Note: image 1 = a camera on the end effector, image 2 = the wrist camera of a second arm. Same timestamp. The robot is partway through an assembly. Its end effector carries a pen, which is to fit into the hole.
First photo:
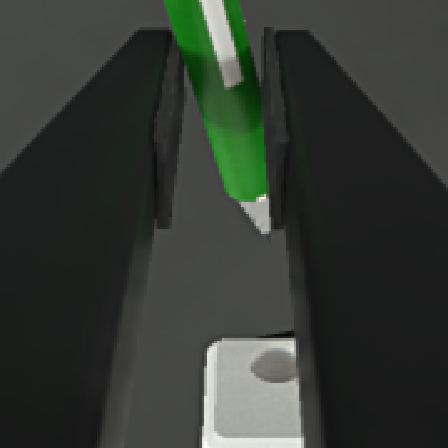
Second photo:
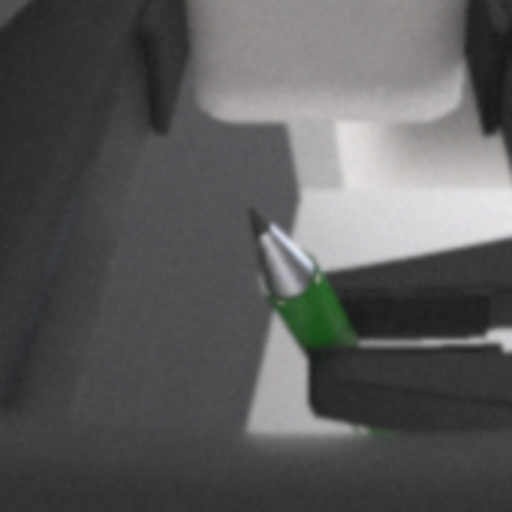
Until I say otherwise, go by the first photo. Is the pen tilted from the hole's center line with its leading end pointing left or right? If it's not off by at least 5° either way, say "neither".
right
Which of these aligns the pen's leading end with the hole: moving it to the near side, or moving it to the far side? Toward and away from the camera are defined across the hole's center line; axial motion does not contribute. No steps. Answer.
near side
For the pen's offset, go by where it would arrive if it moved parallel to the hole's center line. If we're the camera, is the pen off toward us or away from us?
away from us
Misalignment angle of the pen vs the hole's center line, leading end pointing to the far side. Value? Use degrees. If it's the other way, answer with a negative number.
+17
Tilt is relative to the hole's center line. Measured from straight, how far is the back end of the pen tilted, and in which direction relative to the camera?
17°, toward the camera
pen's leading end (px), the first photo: (270, 240)
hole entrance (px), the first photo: (276, 363)
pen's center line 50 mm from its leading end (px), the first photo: (213, 40)
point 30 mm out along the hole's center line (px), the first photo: (284, 254)
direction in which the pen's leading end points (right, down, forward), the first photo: [0.22, 0.72, 0.66]
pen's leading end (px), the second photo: (251, 210)
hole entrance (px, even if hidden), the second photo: (278, 51)
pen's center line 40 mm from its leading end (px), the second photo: (323, 335)
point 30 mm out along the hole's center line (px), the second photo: (283, 224)
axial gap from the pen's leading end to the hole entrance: 29.5 mm
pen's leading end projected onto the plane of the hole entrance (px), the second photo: (242, 42)
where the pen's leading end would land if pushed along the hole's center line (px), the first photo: (264, 347)
